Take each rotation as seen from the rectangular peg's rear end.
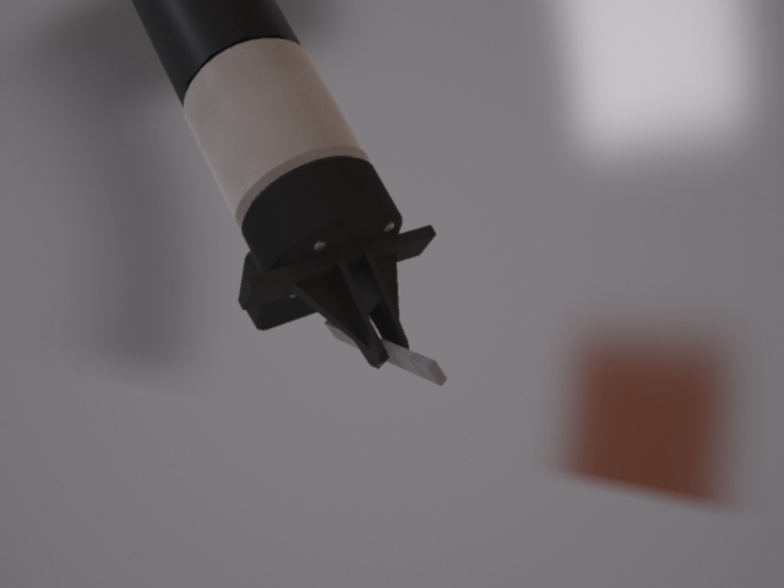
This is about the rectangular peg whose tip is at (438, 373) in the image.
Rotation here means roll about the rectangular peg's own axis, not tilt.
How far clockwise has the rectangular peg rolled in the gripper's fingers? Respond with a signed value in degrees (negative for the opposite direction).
+28.0
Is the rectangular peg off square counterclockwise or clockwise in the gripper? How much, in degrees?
28.0° clockwise
